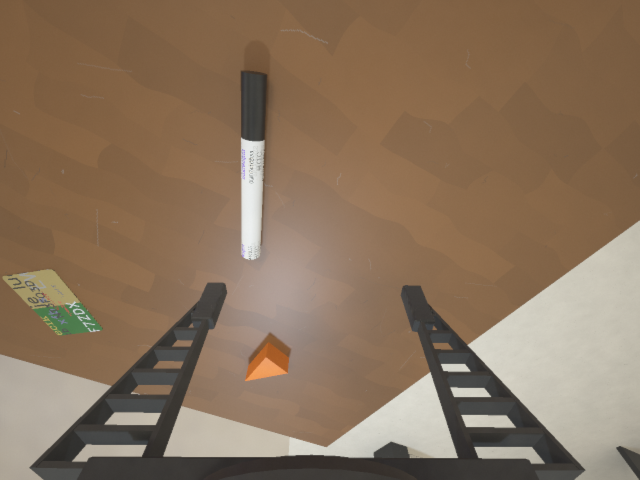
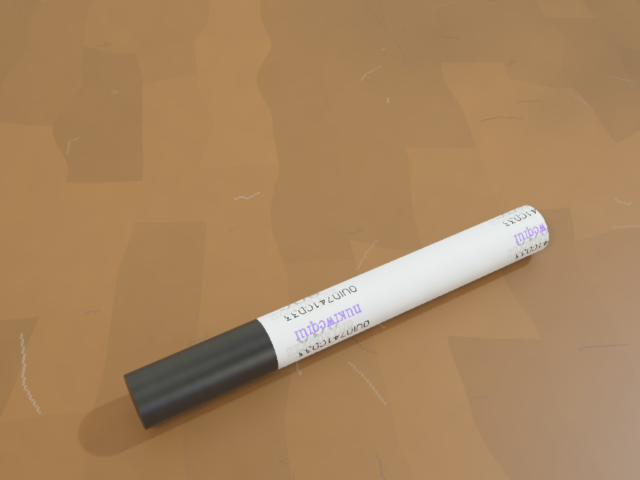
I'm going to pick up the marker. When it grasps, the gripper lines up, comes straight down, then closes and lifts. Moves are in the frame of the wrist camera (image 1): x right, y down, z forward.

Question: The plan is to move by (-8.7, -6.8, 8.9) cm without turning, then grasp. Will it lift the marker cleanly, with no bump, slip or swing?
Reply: No.

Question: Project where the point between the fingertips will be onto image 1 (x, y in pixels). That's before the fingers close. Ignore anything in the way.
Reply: (200, 179)

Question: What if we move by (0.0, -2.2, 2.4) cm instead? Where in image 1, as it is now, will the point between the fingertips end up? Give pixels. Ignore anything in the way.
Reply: (315, 241)

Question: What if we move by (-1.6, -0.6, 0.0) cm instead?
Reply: (280, 276)

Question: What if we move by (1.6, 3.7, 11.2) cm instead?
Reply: (336, 311)

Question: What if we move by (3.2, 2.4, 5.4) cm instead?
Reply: (366, 313)
